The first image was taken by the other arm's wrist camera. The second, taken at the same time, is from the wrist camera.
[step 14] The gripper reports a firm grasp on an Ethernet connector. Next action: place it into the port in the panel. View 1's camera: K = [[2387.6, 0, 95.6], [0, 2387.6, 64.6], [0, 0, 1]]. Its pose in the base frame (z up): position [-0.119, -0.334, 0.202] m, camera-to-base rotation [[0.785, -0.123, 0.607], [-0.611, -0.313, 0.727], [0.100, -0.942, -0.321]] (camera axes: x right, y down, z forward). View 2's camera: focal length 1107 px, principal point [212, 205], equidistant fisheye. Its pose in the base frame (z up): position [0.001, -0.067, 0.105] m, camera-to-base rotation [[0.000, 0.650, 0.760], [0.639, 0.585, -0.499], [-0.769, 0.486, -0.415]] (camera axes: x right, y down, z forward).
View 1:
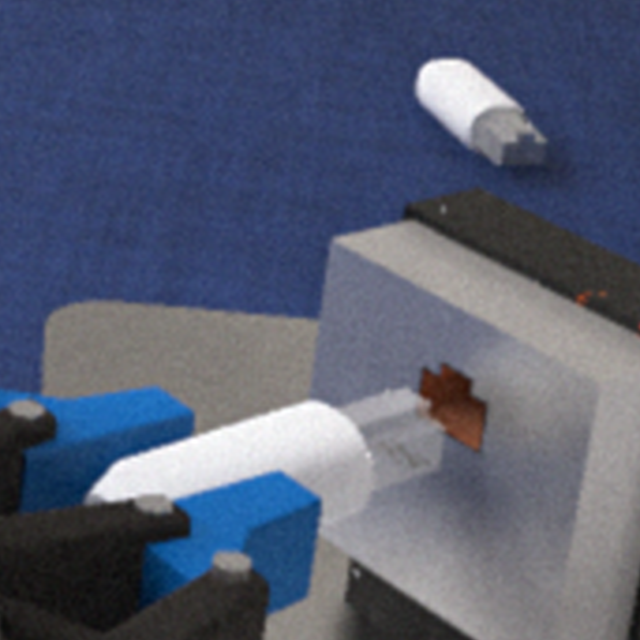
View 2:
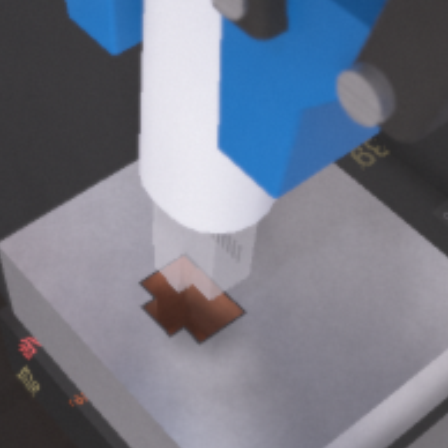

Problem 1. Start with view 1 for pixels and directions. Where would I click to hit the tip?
[415, 429]
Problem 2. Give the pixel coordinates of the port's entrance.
[451, 409]
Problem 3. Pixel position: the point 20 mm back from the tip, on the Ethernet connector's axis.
[306, 465]
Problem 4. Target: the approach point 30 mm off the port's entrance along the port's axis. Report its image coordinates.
[295, 456]
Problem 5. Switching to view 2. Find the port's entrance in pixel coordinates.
[192, 297]
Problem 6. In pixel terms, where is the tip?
[200, 260]
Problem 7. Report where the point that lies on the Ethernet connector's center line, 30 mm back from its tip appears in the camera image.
[216, 89]
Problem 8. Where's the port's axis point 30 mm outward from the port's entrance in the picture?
[188, 140]
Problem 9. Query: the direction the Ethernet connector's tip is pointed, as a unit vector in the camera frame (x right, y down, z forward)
[-0.07, 0.65, 0.76]
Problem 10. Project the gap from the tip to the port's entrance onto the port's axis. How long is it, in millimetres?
6.9 mm
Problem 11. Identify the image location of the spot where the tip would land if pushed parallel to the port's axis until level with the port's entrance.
[200, 291]
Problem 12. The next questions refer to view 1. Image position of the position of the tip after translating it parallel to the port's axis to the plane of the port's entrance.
[449, 418]
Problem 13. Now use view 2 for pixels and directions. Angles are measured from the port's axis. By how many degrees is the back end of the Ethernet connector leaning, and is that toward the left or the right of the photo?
3.8°, toward the right.
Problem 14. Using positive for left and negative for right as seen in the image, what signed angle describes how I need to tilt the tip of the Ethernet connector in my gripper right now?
-3.8°
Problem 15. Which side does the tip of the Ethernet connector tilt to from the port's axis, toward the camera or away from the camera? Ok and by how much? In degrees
toward, 0.1 degrees
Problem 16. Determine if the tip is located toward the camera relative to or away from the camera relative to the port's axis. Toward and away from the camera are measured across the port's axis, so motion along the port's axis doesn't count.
away
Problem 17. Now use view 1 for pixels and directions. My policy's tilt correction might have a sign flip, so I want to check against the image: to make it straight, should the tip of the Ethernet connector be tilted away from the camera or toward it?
The tip should be tilted away from the camera.
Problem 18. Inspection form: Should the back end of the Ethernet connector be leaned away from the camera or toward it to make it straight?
The back end should be leaned 3.6° toward the camera.
